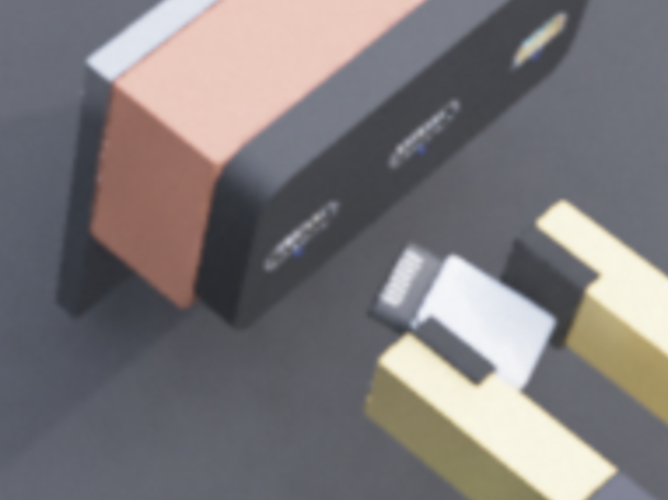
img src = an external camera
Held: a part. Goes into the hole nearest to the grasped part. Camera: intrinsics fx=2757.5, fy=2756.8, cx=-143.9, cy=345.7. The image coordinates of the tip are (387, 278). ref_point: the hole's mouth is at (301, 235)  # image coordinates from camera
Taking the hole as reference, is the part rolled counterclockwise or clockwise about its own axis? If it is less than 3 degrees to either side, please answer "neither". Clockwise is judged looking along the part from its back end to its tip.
neither

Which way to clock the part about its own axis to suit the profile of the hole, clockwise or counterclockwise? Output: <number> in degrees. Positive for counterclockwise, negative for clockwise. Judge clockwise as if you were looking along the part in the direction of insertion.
0

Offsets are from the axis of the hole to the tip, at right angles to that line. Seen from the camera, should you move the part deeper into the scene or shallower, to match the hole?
Deeper

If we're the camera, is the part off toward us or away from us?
toward us

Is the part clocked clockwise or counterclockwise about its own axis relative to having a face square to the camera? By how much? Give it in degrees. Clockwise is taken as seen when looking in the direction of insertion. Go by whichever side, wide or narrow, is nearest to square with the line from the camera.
Clockwise, 34 degrees

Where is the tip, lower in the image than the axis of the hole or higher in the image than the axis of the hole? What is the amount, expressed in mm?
Higher, 4.1 mm

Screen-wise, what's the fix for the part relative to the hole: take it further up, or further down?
Take it further down on the screen.

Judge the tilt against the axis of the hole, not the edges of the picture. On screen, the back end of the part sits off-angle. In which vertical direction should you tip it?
Down

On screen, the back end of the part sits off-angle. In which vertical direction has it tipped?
Up

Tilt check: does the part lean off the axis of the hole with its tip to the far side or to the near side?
Near side

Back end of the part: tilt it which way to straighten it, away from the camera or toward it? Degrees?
Toward the camera, 20°
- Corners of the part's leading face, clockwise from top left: (411, 238), (373, 307), (364, 318), (402, 249)
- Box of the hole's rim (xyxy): [268, 202, 334, 268]
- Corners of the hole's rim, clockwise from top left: (271, 254), (334, 202), (330, 217), (268, 268)
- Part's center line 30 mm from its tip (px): (518, 355)
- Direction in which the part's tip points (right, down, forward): [-0.85, -0.52, 0.07]
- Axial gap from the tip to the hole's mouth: 22.2 mm
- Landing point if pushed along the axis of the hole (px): (304, 212)
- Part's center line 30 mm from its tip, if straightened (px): (505, 370)
